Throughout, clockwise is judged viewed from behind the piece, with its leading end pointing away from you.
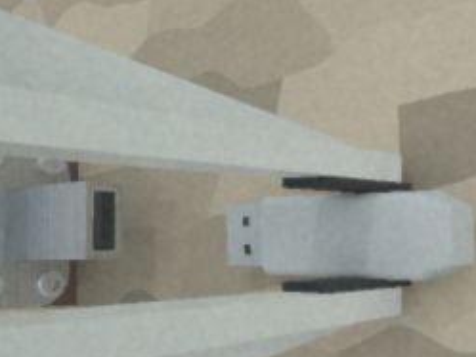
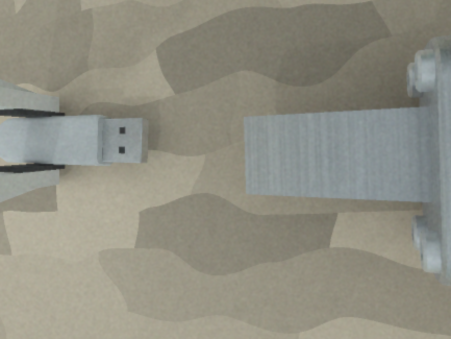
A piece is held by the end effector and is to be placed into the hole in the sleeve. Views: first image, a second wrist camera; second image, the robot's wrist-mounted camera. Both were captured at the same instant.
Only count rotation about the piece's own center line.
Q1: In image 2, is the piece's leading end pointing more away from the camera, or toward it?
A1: toward
